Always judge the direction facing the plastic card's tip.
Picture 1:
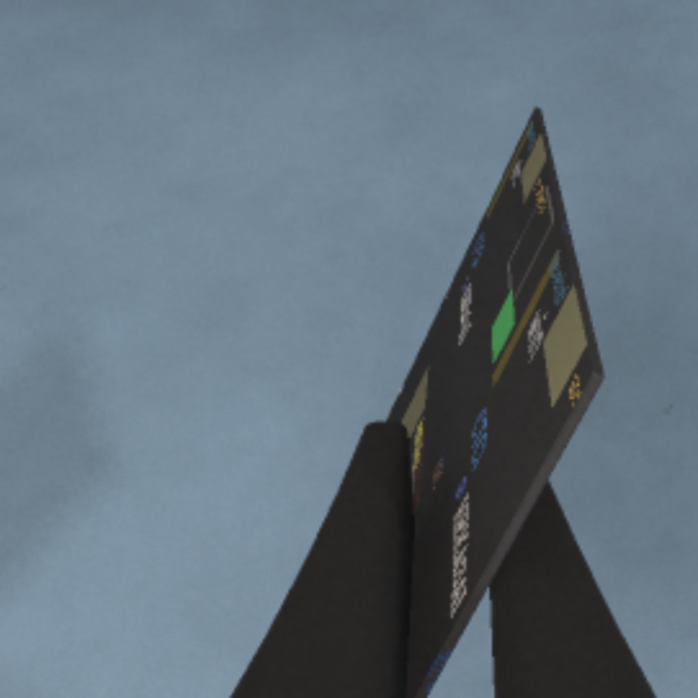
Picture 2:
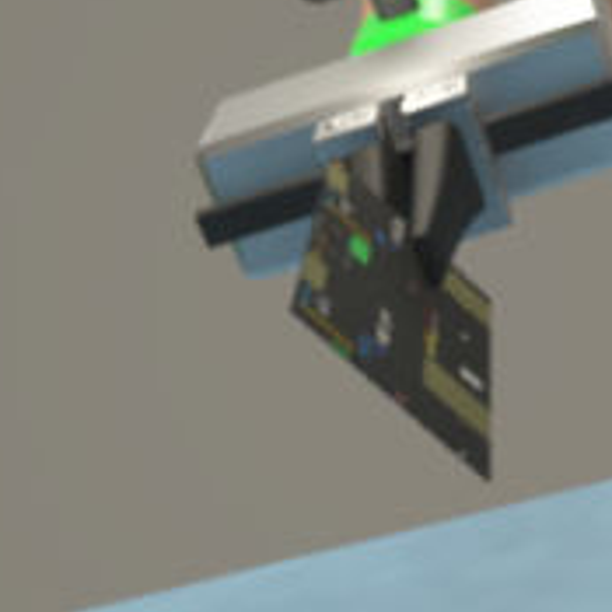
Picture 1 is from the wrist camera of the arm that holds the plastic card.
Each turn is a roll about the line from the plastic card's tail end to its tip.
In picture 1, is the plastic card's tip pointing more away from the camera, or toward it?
Away
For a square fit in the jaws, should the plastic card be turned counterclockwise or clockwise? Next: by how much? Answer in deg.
26° clockwise
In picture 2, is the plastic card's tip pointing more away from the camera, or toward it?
Toward
